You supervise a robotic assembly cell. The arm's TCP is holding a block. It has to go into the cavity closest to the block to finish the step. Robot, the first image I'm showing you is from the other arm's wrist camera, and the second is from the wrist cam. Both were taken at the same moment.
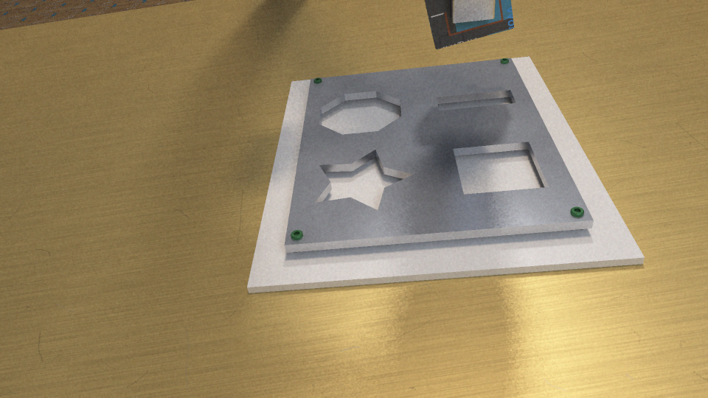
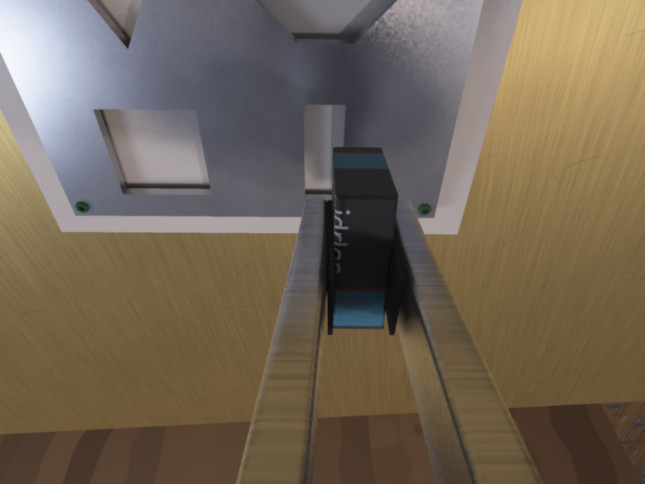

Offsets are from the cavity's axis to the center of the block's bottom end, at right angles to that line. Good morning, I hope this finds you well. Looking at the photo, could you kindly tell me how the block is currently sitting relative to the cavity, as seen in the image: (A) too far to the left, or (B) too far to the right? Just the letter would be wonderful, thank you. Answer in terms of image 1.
A
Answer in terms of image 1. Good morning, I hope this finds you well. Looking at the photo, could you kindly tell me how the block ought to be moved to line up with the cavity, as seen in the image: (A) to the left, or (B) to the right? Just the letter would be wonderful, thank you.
B
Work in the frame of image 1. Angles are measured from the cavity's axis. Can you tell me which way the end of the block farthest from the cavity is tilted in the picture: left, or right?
Left
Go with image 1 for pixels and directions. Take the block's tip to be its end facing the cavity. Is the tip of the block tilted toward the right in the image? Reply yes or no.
yes
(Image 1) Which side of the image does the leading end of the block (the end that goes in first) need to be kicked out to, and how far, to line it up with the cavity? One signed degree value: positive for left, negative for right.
10°
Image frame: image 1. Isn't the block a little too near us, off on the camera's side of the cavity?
No
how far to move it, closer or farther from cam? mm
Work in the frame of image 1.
closer, 10.4 mm
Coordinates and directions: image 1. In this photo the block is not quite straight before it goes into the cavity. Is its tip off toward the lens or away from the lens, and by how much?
Away from the lens, 2°
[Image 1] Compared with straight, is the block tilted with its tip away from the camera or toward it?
It's tilted with its tip away from the camera.
